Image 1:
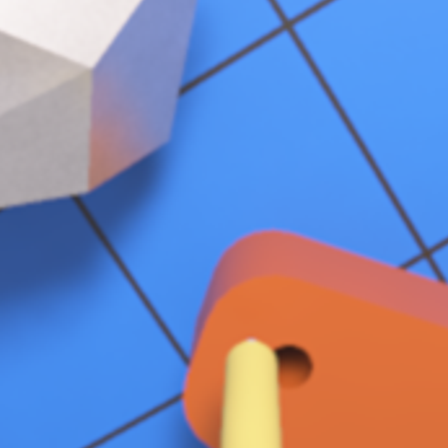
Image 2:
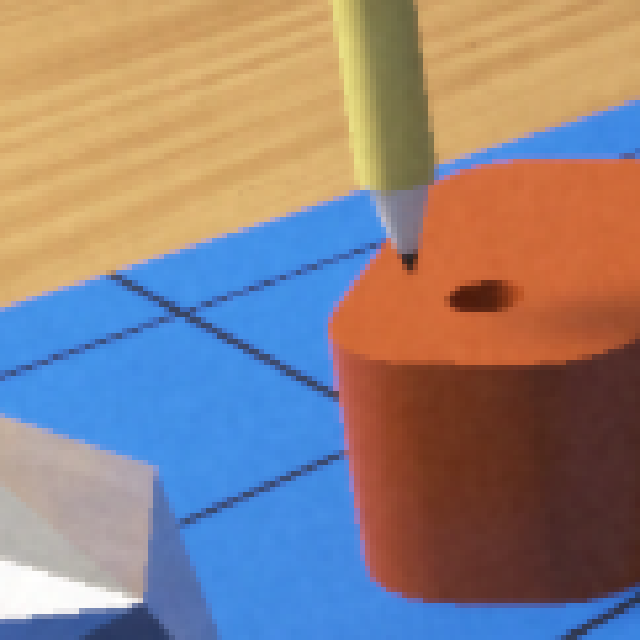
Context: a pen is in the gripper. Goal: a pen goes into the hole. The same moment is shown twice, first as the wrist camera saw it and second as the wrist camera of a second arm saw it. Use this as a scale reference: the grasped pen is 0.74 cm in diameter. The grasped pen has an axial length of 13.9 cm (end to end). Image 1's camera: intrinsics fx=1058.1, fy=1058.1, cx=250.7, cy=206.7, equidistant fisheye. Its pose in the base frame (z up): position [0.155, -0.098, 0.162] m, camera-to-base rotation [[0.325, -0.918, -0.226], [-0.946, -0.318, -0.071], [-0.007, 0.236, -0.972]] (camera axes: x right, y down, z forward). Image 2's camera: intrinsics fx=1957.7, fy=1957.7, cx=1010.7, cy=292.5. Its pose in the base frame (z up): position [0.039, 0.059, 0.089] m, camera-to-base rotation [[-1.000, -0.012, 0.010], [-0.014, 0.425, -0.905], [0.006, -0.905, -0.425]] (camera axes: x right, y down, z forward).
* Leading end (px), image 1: (251, 340)
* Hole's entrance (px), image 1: (288, 366)
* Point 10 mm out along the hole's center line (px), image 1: (290, 391)
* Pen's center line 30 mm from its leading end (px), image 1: (251, 423)
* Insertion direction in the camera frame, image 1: [0.01, -0.24, 0.97]
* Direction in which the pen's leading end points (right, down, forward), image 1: [0.00, -0.24, 0.97]
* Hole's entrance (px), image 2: (485, 296)
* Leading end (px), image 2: (410, 271)
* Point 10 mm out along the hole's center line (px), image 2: (475, 207)
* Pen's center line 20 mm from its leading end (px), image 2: (384, 78)
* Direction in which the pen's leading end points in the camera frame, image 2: [0.00, 0.91, 0.42]
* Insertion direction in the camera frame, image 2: [-0.01, 0.91, 0.42]
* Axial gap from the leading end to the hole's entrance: 6.4 mm
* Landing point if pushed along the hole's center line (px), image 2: (418, 330)
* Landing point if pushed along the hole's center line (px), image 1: (251, 326)

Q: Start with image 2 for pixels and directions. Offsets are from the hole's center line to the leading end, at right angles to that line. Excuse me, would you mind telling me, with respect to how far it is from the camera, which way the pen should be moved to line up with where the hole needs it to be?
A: Farther from the camera

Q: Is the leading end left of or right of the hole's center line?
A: Left

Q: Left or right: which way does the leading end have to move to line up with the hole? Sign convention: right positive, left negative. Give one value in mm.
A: 7.0

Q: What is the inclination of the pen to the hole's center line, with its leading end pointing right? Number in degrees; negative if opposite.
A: 0
